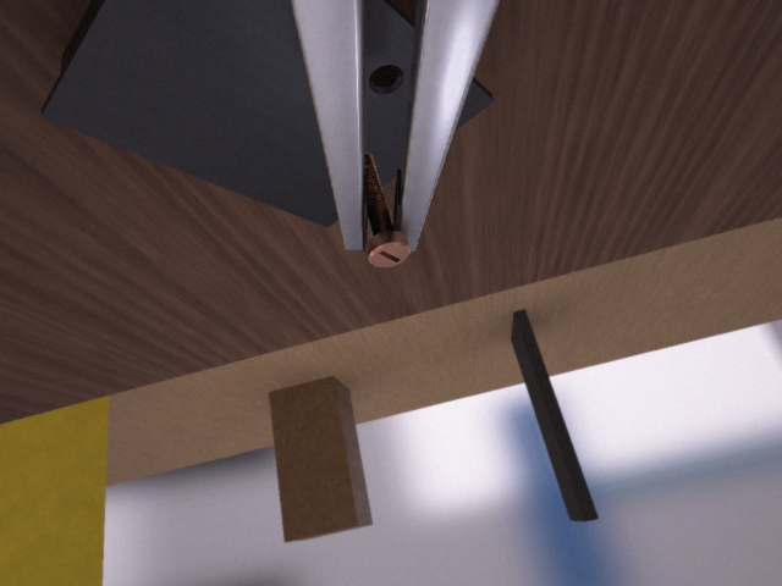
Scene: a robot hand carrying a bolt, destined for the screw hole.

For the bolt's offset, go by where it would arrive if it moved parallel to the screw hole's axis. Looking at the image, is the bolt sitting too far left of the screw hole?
Yes
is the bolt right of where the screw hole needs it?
no
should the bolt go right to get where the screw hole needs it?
yes
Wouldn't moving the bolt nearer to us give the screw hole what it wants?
Yes
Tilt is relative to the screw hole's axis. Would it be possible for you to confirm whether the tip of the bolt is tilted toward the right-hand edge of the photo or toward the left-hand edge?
It is tilted toward the left-hand edge.
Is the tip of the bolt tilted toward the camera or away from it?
away
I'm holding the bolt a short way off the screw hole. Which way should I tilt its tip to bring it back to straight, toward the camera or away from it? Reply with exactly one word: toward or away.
toward
